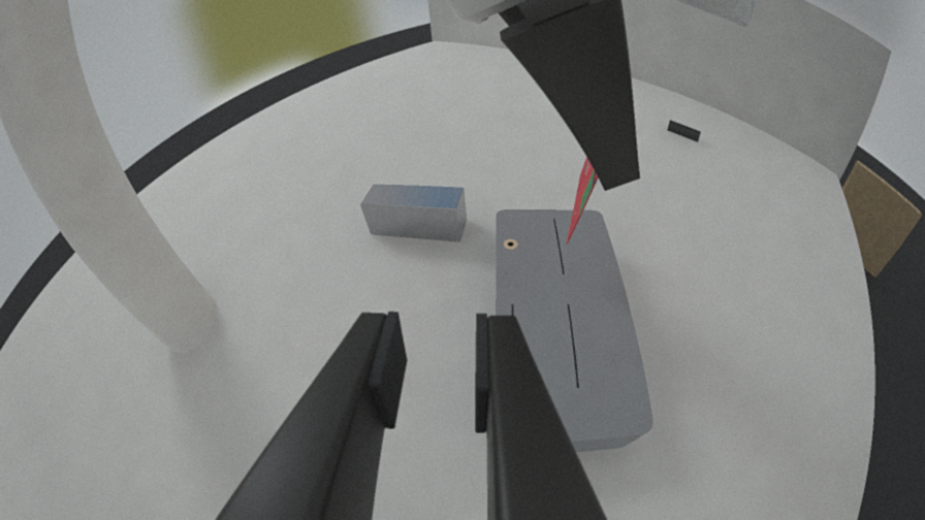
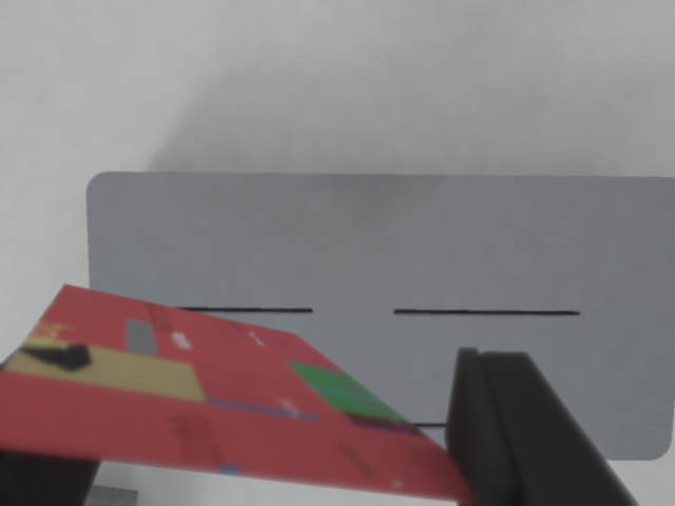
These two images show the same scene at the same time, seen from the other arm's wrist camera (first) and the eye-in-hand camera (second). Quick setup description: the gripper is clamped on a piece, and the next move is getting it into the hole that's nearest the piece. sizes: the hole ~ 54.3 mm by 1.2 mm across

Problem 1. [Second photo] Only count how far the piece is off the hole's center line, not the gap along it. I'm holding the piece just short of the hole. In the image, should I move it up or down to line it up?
down
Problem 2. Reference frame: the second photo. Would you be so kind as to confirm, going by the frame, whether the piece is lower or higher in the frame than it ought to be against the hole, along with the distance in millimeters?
Higher, 6.3 mm
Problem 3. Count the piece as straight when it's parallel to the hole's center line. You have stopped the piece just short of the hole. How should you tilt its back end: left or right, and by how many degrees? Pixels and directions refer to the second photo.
Left, 20°
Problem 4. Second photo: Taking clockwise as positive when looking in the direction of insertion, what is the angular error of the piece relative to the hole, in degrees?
16°
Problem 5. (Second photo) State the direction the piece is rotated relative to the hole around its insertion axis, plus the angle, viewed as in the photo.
clockwise, 16°
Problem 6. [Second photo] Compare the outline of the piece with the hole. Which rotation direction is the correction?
Counterclockwise
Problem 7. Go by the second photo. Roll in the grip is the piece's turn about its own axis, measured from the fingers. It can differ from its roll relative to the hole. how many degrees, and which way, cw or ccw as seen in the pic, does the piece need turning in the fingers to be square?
16° ccw
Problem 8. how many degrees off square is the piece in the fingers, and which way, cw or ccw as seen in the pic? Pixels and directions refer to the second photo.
16° cw
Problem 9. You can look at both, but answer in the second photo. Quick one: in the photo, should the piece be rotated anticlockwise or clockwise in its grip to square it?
It should be rotated anticlockwise in its grip.
